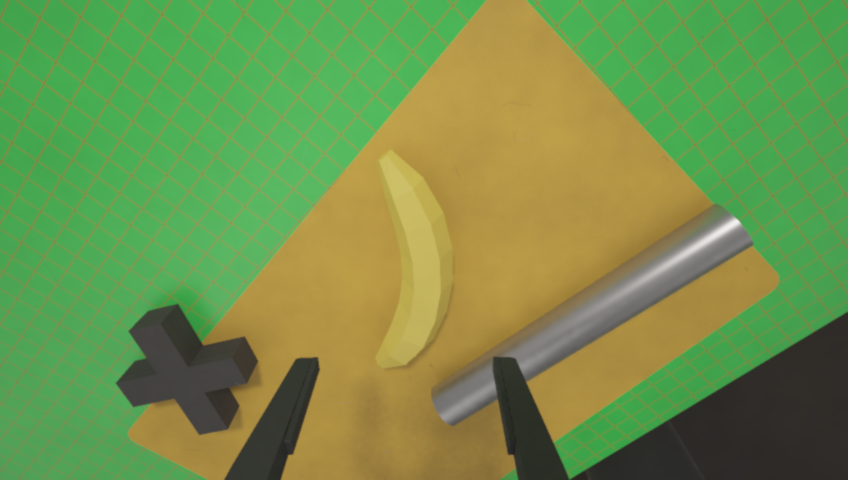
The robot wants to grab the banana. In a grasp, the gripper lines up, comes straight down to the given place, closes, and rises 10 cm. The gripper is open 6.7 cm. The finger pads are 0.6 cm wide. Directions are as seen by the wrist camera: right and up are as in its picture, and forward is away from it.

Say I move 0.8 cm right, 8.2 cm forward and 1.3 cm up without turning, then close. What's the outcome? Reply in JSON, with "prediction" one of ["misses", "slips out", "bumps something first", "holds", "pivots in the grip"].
{"prediction": "misses"}

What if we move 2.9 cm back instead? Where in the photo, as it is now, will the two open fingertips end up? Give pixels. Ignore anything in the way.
(298, 387) and (506, 387)

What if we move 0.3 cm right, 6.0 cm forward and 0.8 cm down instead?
(352, 346) and (481, 346)
